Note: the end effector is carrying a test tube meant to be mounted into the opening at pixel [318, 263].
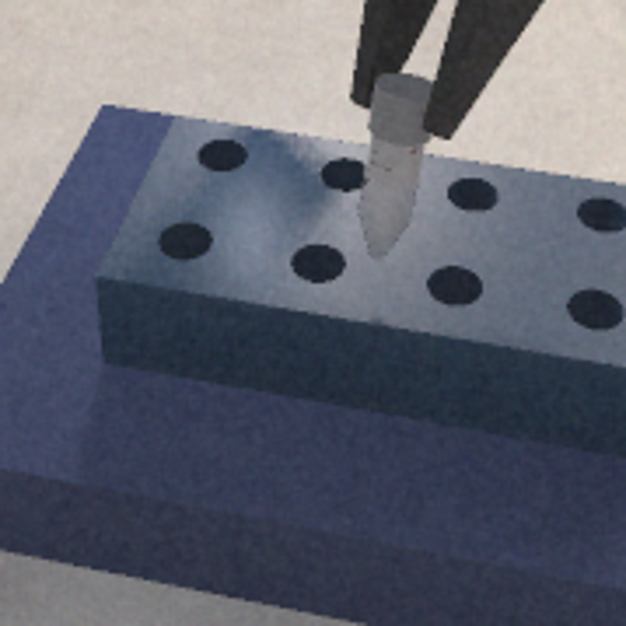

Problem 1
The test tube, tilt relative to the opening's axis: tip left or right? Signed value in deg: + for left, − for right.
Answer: 7

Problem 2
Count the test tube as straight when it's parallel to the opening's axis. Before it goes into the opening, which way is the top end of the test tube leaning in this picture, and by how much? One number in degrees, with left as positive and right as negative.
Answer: -7°

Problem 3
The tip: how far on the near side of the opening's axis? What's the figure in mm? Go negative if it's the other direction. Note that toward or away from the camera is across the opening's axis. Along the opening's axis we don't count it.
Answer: 5.9

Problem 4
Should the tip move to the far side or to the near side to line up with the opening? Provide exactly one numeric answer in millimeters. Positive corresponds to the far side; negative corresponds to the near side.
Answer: 5.9

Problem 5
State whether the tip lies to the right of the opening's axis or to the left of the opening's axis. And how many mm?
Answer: 13.1 mm right

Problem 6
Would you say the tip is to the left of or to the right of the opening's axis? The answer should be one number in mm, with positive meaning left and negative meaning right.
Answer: -13.1

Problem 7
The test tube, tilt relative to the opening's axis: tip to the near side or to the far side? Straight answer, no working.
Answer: Near side

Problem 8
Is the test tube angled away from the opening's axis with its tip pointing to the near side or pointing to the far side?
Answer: Near side
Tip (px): [376, 256]
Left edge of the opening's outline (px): [290, 262]
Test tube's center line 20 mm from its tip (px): [391, 176]
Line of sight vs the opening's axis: 46°
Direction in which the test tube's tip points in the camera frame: [-0.16, 0.94, 0.31]
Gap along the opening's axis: 8.3 mm
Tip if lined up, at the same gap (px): [318, 235]
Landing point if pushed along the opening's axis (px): [375, 284]
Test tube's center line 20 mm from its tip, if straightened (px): [380, 188]
